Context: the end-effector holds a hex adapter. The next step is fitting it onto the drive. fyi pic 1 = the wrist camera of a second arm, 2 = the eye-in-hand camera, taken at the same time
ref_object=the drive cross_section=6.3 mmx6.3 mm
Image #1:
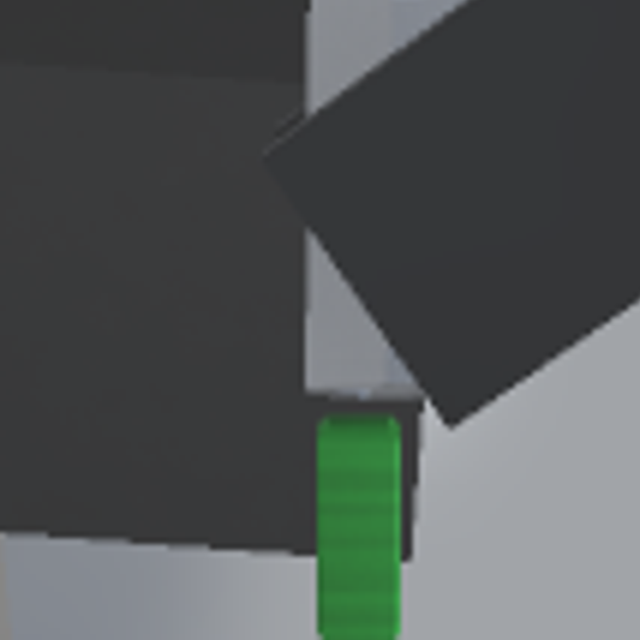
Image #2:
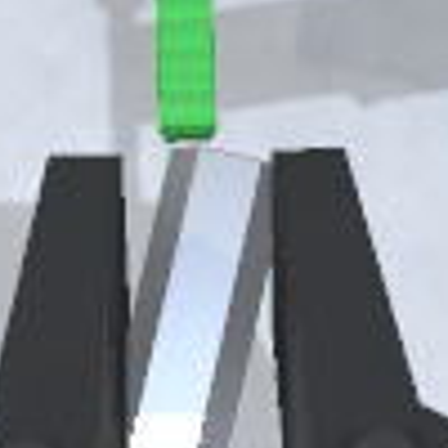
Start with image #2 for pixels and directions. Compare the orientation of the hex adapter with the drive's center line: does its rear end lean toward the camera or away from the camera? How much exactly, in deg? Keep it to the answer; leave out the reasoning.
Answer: toward, 1°
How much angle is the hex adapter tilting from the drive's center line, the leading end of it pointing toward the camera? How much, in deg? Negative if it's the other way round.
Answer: -1
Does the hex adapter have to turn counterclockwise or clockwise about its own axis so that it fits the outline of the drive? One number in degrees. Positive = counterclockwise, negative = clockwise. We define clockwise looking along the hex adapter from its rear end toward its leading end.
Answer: 30
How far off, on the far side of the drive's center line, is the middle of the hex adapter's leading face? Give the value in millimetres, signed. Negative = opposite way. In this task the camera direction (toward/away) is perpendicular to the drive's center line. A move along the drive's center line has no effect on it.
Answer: -2
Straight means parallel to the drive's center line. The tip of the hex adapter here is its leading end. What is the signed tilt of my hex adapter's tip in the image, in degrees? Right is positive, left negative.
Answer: 14°
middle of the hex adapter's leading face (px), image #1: (384, 393)
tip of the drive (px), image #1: (358, 420)
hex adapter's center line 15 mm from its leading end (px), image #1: (387, 186)
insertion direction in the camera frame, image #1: [0.00, 0.93, 0.37]
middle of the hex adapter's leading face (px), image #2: (230, 161)
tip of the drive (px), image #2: (187, 138)
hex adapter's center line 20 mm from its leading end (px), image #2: (190, 337)
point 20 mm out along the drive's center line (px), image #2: (192, 317)
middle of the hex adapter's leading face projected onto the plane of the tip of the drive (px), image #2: (229, 134)
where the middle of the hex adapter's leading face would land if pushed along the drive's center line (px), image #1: (384, 432)
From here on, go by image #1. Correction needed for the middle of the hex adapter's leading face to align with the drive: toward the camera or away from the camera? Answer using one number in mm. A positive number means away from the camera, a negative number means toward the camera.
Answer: 5
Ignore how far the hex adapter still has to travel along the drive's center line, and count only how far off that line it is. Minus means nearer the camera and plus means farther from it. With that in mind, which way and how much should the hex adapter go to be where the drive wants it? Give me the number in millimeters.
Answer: +5 mm
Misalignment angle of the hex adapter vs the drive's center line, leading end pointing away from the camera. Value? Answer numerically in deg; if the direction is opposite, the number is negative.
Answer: -14
